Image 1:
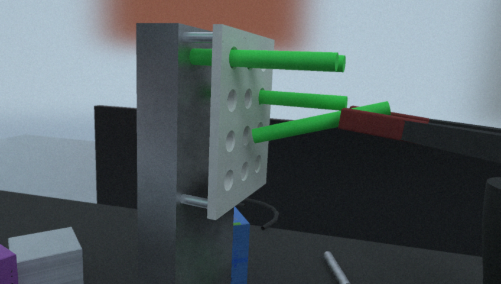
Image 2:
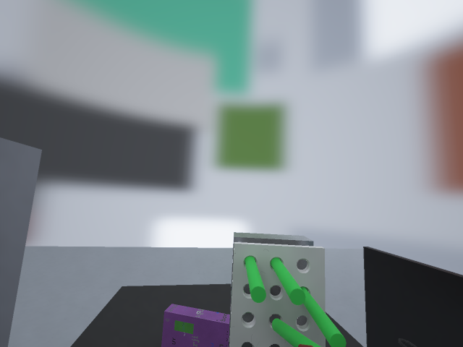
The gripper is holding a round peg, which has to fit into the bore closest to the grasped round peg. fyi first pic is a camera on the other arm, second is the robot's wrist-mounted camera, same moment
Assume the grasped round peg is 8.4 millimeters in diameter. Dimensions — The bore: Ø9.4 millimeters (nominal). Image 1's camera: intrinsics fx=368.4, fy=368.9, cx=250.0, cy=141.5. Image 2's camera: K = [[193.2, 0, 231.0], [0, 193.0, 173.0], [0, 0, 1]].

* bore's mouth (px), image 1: [246, 135]
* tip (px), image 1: [253, 136]
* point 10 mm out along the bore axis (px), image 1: [263, 137]
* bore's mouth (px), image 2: [275, 321]
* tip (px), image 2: [277, 325]
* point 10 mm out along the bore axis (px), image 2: [278, 330]
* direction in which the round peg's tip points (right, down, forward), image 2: [-0.23, 0.37, 0.90]
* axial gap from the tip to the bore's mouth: 4 mm
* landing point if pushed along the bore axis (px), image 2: [275, 321]
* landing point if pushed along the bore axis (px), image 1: [246, 135]
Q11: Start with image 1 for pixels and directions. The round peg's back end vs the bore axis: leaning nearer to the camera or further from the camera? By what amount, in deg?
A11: 10.8° further
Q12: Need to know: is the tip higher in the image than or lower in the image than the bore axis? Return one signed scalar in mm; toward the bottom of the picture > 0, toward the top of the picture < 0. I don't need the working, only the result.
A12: 0
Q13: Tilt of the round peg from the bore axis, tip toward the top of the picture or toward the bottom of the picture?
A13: down
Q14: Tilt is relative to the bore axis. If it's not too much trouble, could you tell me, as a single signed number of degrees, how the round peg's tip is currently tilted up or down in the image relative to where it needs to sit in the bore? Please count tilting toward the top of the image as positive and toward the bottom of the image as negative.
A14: -18.1°
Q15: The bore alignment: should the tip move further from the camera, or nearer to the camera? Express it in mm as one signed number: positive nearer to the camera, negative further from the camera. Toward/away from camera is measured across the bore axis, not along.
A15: 0
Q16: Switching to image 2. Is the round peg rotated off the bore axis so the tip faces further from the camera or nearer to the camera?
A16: further
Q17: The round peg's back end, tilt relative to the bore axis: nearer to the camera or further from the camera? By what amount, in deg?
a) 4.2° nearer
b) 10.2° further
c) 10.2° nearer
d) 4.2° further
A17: c
